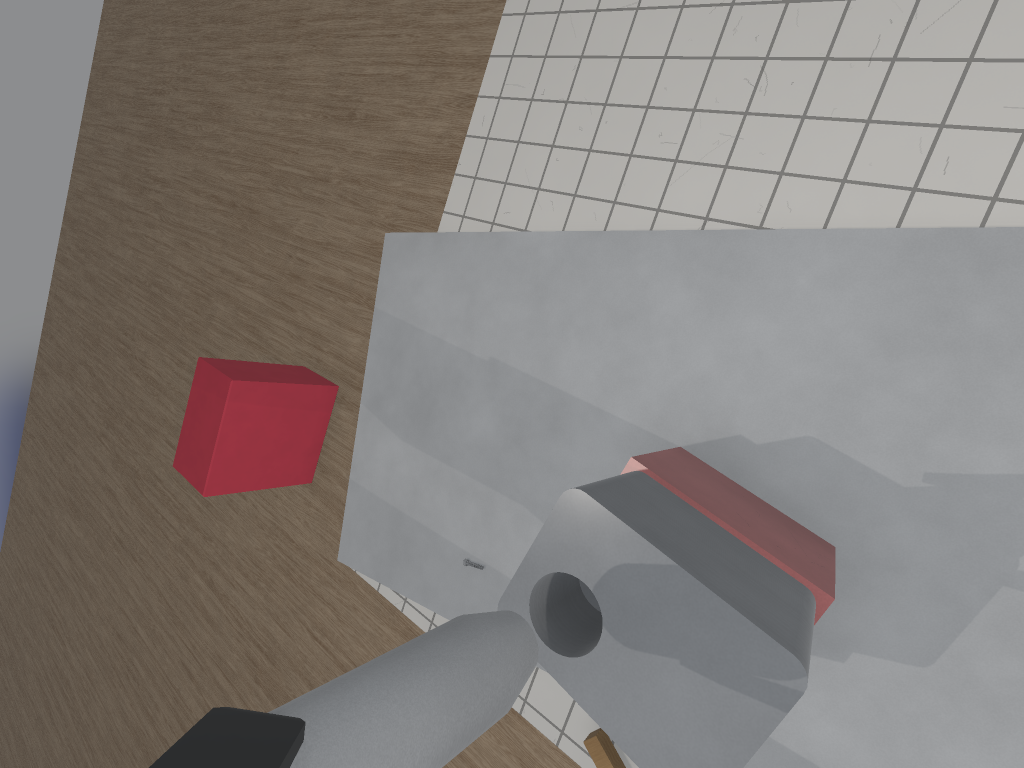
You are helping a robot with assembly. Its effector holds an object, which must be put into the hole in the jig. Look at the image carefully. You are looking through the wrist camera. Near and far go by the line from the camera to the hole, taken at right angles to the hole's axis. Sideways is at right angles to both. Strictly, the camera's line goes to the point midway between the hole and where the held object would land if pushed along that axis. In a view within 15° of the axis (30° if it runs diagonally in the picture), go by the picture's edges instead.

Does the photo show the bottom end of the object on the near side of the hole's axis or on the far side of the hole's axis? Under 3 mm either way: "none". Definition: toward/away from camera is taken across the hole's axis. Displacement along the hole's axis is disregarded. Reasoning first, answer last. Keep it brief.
Tip at (512, 643), hole at (564, 614)
Gap along the axis ≈ 38.1 mm
Pushed straight in, it lands at (572, 601)
Its miss has a component of 13.6 px to the near side
Scale that way ≈ 2.48 px/mm
Offset = 13.6 / 2.48 = 5.5 mm
Answer: near side

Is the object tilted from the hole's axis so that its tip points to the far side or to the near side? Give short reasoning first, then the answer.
If it were straight, the object would be seen about 40° from end-on
It's seen about 43° from end-on
Its tail end leans 43 - 40 = 3° to the far side, so its tip points to the near side
Answer: near side

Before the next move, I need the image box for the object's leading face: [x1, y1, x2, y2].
[487, 610, 538, 677]

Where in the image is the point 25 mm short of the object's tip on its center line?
(450, 683)

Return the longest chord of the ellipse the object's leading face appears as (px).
69

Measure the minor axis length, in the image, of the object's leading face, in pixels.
47

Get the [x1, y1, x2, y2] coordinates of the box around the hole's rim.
[529, 572, 602, 657]

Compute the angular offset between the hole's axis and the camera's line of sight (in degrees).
34

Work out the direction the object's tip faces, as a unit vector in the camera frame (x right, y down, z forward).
[0.59, 0.03, 0.81]

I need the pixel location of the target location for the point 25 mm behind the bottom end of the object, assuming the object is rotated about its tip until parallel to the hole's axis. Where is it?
(455, 683)
